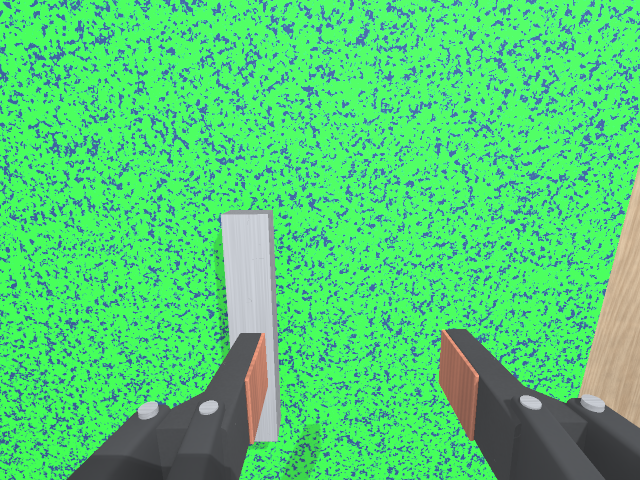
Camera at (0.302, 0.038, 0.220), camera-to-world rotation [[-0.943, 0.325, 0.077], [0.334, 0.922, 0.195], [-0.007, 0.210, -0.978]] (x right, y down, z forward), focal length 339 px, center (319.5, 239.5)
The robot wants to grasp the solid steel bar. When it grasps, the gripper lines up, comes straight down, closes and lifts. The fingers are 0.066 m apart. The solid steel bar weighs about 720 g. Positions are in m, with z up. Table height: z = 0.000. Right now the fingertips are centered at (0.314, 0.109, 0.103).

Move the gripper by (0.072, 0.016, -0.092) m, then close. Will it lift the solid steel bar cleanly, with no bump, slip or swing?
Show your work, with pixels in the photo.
Open fingertips: (198, 336) and (296, 334)
Their height above the table: 0.011 m
Way in: clear.
The fingers overlap it by 0.010 m from their tips.
Width at the pads: 0.027 m
Once gripped, the pads press on it head-on.
Weight: about 720 g
Center of mass: (254, 329), 0.004 m horizontally from the middle of where it's gripped
The pads can hold that.
Answer: Yes
